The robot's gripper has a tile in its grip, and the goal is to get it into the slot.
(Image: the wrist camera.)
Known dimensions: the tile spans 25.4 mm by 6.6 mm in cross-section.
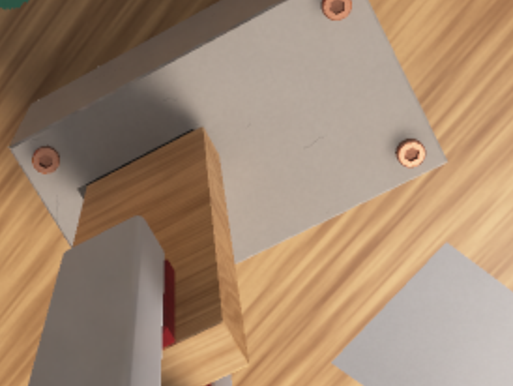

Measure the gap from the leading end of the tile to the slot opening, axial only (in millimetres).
1 mm

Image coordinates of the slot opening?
(142, 174)

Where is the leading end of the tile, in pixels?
(152, 170)

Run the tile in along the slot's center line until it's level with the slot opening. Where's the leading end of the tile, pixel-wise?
(152, 168)

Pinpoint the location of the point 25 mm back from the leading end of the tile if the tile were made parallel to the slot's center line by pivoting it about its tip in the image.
(149, 220)

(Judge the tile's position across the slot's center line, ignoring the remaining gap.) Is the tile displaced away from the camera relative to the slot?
No

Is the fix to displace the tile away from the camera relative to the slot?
Yes

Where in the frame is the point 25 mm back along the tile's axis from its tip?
(149, 219)

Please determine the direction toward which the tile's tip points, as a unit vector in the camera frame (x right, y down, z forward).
[0.06, -0.31, 0.95]
